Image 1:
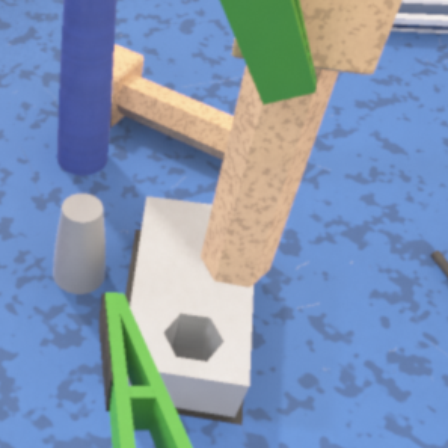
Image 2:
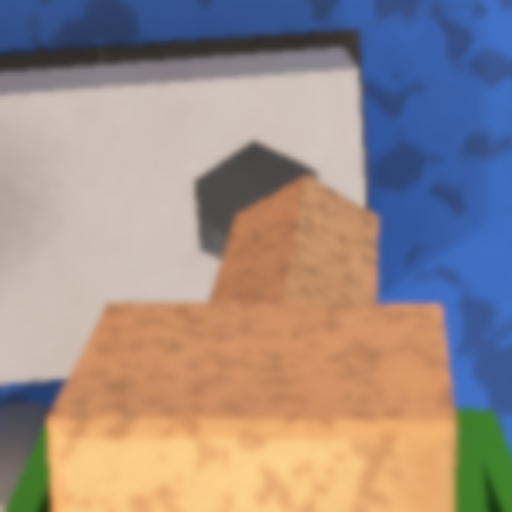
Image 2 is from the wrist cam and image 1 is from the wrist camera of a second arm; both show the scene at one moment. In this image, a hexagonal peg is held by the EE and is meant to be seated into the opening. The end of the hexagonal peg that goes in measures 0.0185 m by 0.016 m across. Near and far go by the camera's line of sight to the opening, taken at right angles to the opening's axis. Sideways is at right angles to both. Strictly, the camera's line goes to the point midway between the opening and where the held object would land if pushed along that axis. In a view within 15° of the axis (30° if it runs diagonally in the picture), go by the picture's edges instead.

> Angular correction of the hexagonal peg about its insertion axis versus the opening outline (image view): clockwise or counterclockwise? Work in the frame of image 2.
counterclockwise
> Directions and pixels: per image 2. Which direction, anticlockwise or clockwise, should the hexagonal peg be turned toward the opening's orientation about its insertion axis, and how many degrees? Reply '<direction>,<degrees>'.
anticlockwise,3
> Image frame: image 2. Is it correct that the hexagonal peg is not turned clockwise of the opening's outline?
No
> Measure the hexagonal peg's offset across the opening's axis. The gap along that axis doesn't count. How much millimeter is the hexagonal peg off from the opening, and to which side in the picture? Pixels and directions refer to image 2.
3.4 mm to the right
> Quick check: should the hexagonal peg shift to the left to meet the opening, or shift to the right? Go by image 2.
It should shift to the left.
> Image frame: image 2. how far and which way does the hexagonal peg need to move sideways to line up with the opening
3.4 mm left
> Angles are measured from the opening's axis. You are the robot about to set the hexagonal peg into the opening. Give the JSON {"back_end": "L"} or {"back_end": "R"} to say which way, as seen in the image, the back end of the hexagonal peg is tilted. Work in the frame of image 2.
{"back_end": "L"}
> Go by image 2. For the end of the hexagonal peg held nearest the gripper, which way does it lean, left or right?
left
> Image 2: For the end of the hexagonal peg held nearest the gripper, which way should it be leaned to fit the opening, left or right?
right
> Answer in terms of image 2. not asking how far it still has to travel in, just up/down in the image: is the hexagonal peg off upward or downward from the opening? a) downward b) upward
b
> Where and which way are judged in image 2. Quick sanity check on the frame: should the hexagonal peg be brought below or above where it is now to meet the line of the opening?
Below
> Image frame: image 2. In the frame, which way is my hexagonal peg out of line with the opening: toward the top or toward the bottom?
top
